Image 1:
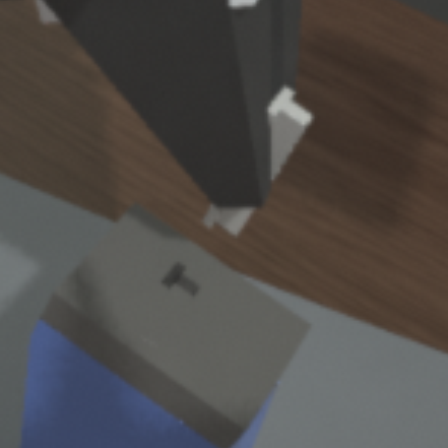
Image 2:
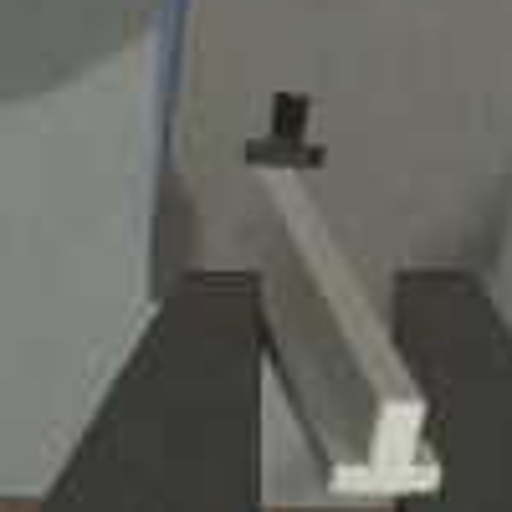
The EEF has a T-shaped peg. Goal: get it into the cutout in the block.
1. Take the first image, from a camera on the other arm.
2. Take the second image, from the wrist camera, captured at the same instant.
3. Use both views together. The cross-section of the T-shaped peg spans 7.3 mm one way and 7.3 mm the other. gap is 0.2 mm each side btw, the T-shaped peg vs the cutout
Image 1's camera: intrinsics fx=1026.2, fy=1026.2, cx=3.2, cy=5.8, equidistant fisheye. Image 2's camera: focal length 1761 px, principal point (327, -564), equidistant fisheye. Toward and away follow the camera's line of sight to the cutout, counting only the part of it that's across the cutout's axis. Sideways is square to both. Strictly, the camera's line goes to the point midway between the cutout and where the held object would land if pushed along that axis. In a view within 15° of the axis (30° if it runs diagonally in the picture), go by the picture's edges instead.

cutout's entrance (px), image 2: (287, 130)
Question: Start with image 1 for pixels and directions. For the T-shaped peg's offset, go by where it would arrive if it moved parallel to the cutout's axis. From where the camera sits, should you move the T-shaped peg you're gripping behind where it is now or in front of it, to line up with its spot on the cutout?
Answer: In front
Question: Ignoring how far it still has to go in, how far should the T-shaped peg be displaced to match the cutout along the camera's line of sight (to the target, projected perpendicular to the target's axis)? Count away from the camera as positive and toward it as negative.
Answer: -3.2 mm
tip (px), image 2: (266, 205)
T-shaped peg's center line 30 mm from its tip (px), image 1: (274, 140)
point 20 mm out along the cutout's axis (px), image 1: (217, 228)
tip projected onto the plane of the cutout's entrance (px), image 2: (254, 124)
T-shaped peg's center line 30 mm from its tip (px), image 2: (355, 377)
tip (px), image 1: (225, 221)
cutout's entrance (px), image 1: (183, 281)
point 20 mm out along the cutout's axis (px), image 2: (304, 213)
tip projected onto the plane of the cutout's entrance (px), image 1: (191, 273)
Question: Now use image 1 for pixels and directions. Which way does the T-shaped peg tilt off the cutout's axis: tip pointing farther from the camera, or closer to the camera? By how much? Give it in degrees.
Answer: farther, 8.4°
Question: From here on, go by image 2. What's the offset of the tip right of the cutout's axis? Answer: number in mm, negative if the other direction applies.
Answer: -3.0
